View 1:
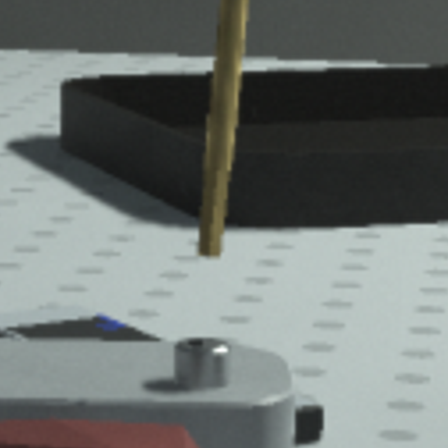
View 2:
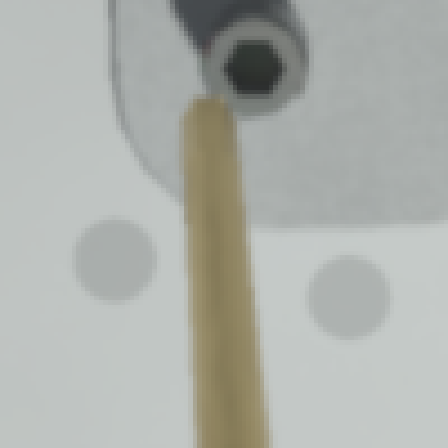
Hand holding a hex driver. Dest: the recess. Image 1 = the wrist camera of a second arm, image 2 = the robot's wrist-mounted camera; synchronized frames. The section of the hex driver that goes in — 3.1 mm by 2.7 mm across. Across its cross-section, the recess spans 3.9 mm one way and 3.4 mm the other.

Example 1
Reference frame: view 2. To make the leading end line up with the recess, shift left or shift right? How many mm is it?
2.2 mm right

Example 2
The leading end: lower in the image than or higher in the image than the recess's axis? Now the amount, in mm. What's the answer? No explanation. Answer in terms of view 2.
0.3 mm lower

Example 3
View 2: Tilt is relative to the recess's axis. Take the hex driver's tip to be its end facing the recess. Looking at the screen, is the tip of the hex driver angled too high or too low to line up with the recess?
Too high

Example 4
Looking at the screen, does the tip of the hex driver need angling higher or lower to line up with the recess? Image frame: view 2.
Lower

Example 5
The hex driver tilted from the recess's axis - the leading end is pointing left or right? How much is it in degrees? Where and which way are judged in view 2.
4° left

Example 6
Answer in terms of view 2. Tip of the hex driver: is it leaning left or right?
Left.
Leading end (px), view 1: [208, 256]
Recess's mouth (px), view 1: [202, 343]
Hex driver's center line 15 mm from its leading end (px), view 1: [221, 124]
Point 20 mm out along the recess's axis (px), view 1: [208, 174]
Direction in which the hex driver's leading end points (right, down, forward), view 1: [-0.08, 0.96, 0.27]
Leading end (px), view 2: [208, 118]
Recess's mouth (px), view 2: [254, 68]
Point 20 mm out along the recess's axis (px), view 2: [239, 155]
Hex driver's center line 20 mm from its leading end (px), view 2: [217, 244]
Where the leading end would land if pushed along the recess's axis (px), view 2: [218, 73]
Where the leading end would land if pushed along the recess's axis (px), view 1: [205, 347]
